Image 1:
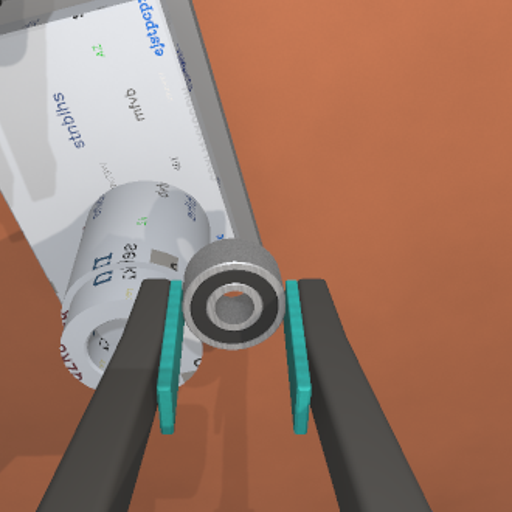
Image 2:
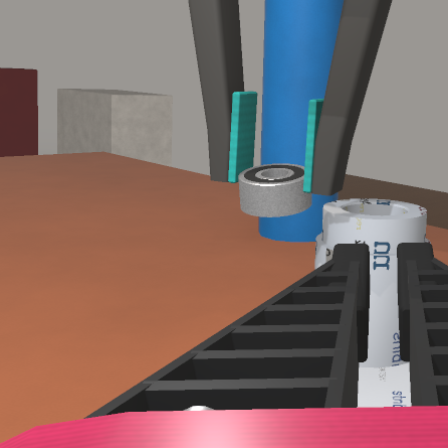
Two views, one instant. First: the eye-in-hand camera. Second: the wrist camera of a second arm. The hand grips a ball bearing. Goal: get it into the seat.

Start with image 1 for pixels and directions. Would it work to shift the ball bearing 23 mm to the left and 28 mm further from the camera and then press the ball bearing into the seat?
Not yet. Tilt the ball bearing's back end 10 degrees further from the camera, pivoting on its leading end. Then make that move, and guide it straight in.
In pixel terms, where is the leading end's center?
(232, 281)
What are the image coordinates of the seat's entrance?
(131, 351)
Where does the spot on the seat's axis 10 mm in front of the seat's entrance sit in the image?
(127, 385)
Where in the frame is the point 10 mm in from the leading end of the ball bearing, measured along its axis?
(234, 307)
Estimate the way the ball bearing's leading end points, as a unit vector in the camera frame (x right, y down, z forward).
[-0.05, -0.34, 0.94]
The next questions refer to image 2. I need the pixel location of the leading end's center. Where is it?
(276, 204)
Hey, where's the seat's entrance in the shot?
(375, 208)
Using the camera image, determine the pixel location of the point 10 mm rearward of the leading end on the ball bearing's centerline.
(274, 173)
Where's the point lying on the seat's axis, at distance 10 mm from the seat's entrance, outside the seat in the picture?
(376, 179)
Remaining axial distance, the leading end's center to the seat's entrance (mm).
4 mm
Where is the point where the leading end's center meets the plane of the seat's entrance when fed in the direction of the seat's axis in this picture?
(276, 215)
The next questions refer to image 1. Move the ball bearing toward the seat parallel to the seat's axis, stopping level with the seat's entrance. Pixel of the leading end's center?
(231, 270)
